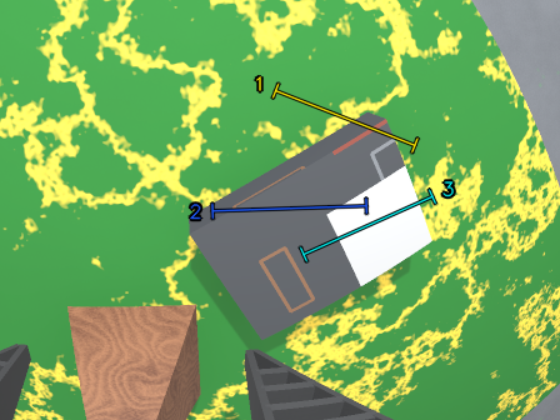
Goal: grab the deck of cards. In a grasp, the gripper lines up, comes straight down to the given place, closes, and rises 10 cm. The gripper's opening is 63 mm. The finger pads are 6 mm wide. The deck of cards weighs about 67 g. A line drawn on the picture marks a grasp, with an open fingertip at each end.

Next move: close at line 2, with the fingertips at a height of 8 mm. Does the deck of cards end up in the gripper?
No.
